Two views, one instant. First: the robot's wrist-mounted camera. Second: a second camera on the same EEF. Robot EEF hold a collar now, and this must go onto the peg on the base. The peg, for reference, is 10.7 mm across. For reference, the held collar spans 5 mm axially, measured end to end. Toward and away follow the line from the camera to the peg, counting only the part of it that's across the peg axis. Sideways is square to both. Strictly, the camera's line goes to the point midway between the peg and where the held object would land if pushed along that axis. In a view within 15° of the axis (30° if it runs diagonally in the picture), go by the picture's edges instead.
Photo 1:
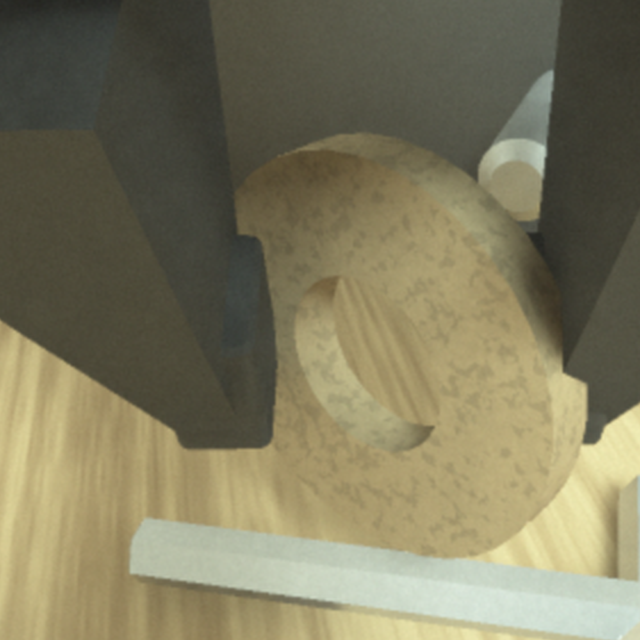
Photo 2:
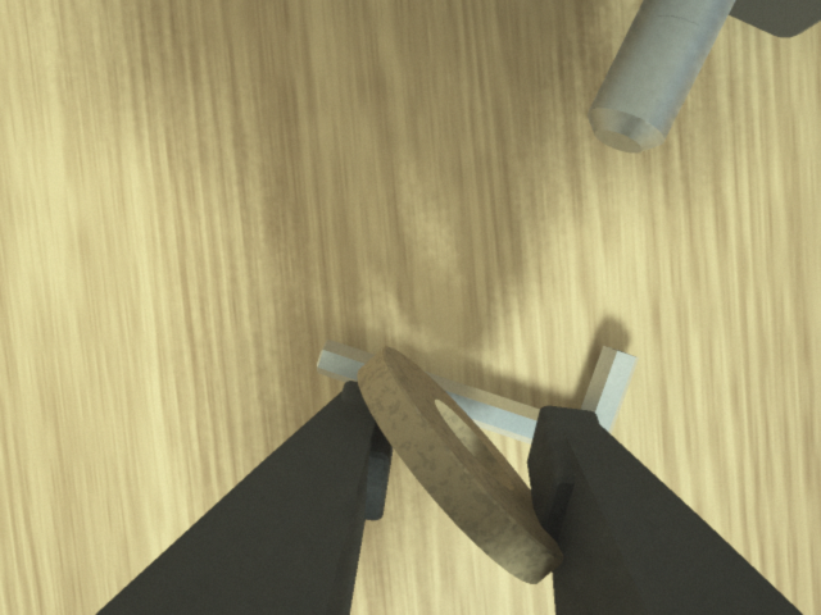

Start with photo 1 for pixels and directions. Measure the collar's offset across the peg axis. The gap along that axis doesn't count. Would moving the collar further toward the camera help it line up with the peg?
No

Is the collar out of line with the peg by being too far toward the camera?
Yes

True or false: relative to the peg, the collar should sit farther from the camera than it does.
True

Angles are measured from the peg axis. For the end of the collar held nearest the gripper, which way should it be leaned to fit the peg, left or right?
right
